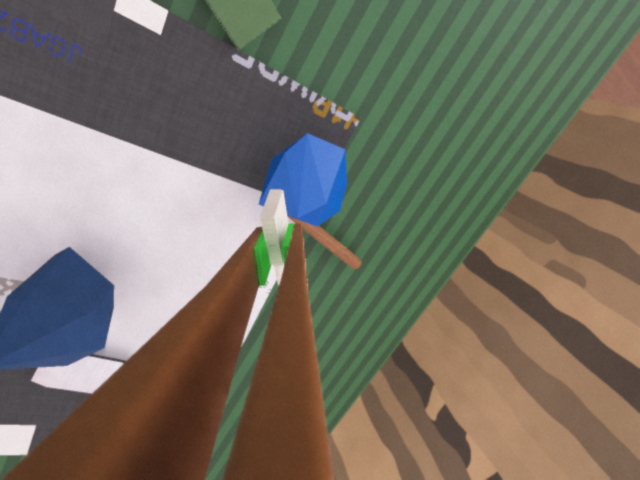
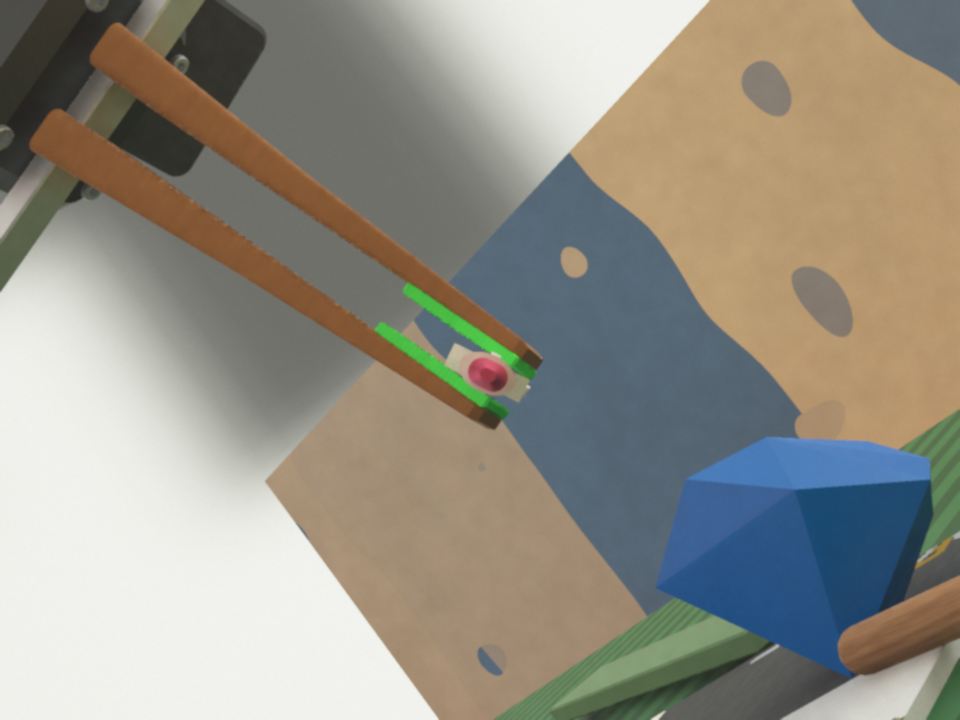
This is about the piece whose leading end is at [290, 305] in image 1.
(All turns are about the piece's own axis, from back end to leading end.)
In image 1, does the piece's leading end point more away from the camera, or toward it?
Away
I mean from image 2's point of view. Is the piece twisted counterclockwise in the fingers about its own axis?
Yes
